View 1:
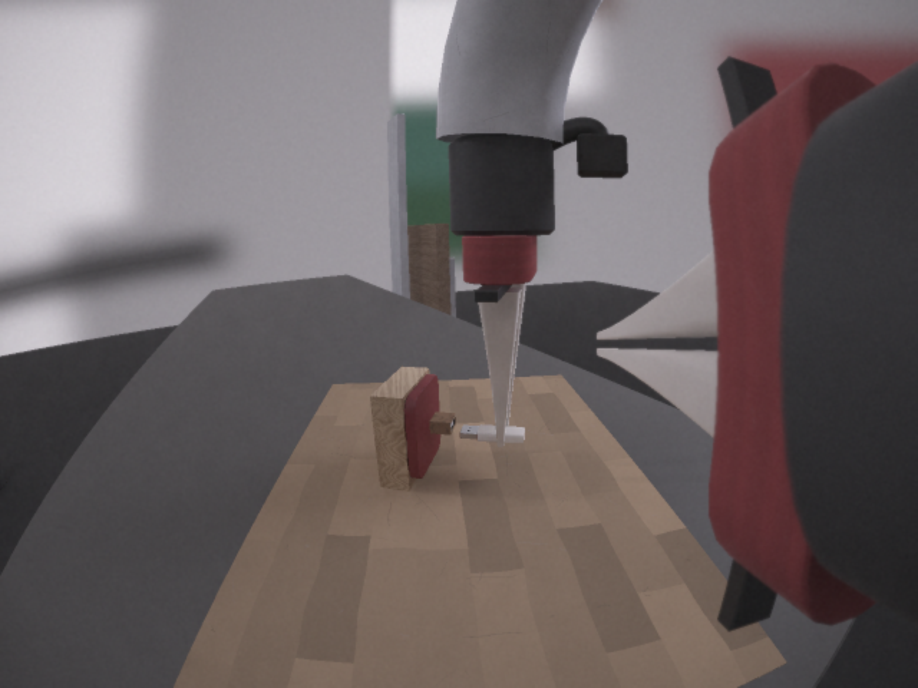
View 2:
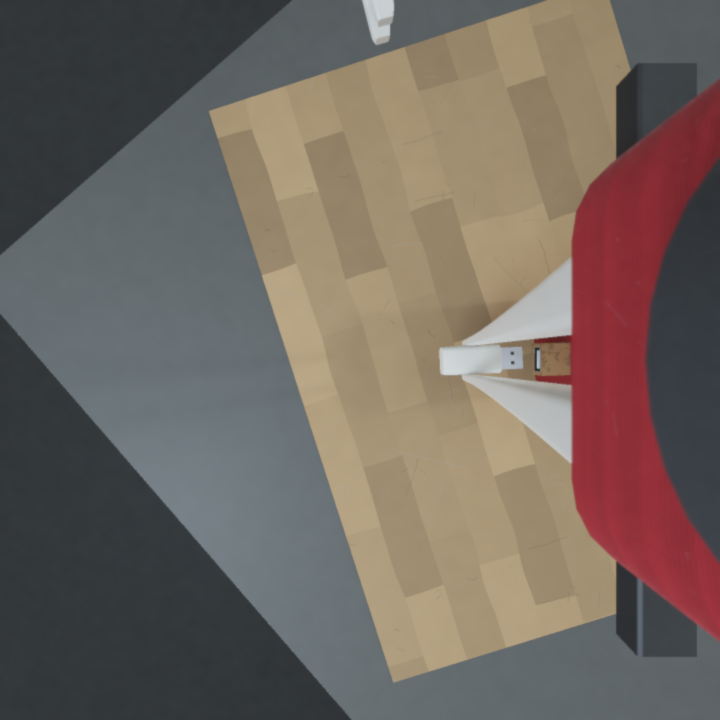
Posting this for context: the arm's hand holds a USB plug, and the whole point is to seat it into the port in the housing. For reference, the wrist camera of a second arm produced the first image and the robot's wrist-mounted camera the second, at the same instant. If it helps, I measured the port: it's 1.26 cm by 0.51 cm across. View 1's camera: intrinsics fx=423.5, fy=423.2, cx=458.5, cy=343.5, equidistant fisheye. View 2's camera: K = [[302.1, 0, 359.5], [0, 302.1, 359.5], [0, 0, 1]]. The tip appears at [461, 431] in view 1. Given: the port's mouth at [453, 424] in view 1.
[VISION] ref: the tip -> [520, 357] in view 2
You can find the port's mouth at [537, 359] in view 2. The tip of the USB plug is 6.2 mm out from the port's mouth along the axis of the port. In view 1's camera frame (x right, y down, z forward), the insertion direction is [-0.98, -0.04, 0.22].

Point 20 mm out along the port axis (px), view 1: [481, 426]
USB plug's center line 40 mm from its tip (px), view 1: [518, 435]
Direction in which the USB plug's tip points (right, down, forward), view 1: [-0.98, -0.04, 0.20]
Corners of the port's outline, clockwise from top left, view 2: [534, 347], [539, 347], [540, 371], [534, 370]
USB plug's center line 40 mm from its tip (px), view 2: [448, 360]
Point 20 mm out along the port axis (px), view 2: [499, 360]
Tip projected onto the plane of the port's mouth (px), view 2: [532, 357]
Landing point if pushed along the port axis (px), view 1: [452, 430]
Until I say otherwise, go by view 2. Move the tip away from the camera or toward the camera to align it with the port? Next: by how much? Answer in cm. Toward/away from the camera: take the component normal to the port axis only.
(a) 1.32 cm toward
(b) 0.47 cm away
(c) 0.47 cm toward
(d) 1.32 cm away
c
